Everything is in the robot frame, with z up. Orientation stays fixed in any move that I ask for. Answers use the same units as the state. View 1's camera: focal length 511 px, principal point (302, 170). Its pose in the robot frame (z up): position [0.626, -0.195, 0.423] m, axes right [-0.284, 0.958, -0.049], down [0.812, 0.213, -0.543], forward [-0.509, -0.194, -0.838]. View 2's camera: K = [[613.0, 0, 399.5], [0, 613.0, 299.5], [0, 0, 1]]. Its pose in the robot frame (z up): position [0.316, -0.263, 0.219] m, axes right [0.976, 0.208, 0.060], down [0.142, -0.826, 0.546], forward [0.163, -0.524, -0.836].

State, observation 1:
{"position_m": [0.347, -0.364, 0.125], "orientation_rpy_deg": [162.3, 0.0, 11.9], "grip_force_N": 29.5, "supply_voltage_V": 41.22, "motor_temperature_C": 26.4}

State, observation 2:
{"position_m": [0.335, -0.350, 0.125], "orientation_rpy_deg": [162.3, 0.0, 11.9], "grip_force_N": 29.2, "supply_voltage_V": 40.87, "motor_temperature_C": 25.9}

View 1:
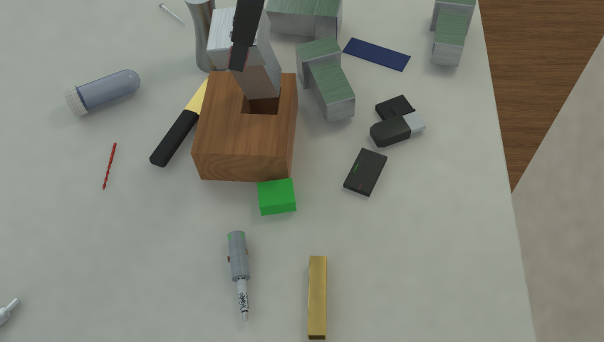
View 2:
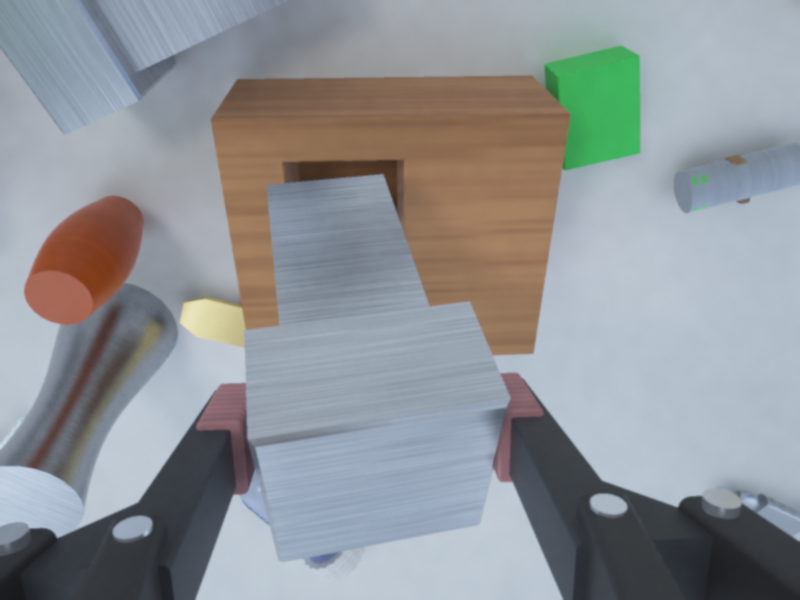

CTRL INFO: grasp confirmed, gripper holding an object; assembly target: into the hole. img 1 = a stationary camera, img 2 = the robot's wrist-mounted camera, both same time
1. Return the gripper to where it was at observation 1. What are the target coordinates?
[0.347, -0.364, 0.125]
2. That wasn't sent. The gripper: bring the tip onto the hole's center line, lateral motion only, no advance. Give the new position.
[0.341, -0.354, 0.125]
